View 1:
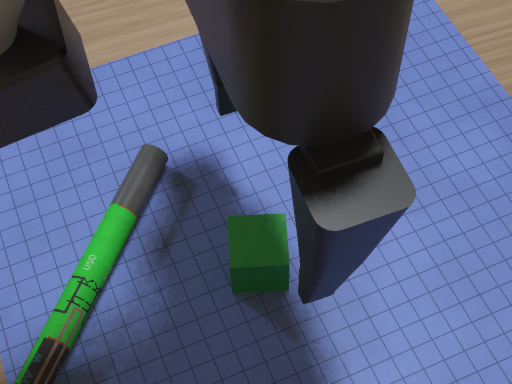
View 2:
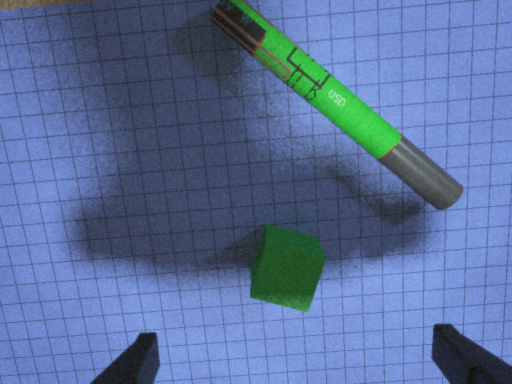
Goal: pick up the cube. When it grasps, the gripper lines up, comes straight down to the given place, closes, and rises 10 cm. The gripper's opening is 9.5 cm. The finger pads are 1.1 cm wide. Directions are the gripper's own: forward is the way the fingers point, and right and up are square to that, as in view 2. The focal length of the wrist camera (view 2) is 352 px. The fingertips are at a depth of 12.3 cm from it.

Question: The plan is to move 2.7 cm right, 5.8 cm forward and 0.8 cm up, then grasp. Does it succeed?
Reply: Yes
